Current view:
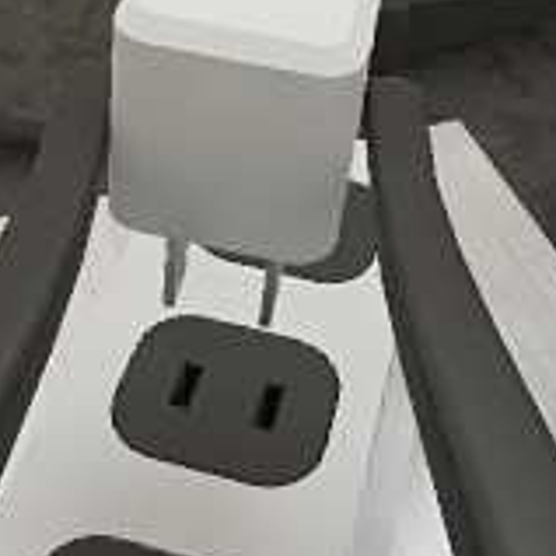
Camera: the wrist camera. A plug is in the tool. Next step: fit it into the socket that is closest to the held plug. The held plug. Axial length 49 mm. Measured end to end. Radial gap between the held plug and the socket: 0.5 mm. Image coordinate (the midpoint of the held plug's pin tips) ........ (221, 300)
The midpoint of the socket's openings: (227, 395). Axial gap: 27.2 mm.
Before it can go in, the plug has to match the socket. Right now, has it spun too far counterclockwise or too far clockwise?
counterclockwise
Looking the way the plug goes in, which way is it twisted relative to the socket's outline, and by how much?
Counterclockwise, 3.9°
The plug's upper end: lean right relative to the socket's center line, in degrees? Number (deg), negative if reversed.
2.2
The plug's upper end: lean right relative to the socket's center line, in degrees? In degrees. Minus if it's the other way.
2.2
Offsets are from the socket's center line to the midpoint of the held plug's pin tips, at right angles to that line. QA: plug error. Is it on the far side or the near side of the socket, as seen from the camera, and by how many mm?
Near side, 6.0 mm
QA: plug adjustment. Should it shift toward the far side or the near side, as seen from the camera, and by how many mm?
Far side, 6.0 mm
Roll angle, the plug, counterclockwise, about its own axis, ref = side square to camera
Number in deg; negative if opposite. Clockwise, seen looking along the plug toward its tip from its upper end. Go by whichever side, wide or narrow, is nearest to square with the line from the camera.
-8.6
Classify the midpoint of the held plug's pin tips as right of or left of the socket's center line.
left
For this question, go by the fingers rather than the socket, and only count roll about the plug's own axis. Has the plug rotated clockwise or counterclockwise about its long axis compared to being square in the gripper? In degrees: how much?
10.3 degrees clockwise
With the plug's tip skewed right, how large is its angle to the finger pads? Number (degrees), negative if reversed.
-2.2
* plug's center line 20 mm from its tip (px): (233, 185)
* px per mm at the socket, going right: 6.8
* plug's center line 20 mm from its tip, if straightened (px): (226, 188)
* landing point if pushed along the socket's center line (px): (214, 430)
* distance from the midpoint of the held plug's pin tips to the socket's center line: 6.2 mm
